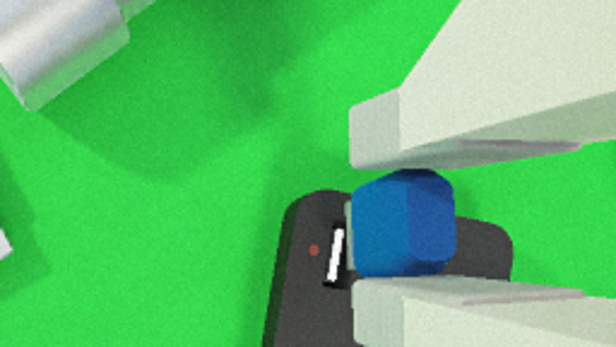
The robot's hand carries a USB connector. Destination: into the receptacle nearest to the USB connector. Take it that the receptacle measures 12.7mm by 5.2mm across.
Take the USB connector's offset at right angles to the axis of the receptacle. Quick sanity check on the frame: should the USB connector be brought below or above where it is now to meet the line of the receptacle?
Below

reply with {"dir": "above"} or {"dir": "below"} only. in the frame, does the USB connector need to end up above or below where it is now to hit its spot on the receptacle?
{"dir": "below"}

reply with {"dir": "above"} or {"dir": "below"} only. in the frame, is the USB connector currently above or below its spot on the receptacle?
{"dir": "above"}

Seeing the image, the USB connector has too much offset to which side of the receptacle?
The right

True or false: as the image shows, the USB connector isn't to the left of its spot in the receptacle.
True

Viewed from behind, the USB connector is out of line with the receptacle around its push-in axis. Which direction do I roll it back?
Clockwise

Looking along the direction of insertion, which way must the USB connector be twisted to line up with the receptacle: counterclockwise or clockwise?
clockwise

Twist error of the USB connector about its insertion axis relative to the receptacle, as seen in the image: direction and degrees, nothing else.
counterclockwise 12°
